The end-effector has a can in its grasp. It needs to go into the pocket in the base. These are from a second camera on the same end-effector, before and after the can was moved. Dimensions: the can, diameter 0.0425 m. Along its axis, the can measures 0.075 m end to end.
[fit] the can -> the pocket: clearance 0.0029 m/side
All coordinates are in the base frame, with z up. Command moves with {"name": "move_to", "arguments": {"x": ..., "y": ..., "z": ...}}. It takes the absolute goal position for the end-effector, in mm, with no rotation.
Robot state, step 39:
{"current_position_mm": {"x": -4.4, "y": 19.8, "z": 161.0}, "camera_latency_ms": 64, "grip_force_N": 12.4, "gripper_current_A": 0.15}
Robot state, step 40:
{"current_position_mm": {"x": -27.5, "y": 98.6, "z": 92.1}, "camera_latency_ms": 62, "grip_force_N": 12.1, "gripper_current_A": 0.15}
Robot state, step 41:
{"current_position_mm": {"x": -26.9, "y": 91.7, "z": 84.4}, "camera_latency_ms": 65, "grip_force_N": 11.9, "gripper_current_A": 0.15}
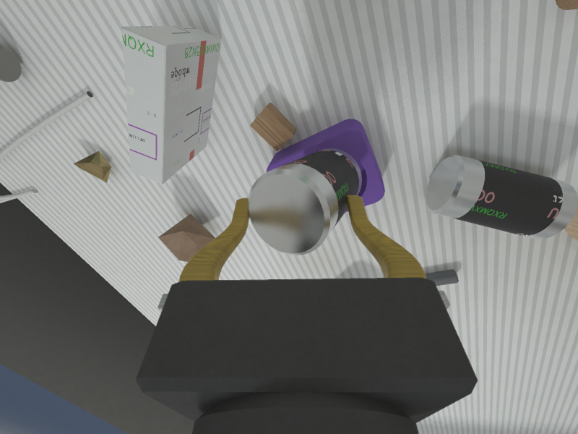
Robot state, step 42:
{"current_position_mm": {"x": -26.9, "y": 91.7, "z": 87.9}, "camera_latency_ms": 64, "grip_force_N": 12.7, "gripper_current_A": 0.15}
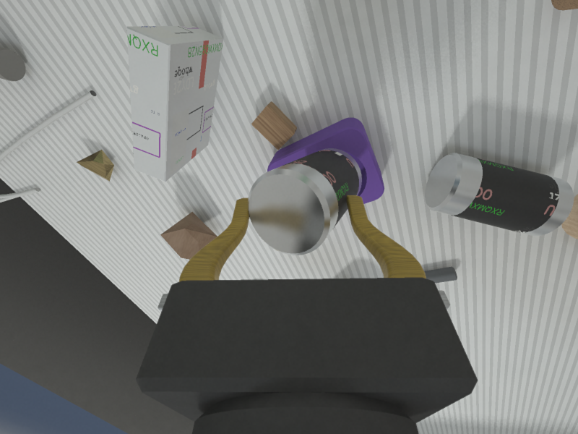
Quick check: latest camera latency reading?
64 ms

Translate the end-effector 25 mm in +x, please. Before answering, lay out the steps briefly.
Now at {"x": -26.9, "y": 91.7, "z": 87.9}
Move by {"x": 25.0, "y": 0.0, "z": 0.0}
x: -26.9 + 25.0 = -1.9
y: 91.7 + 0.0 = 91.7
z: 87.9 + 0.0 = 87.9
Final answer: {"name": "move_to", "arguments": {"x": -1.9, "y": 91.7, "z": 87.9}}
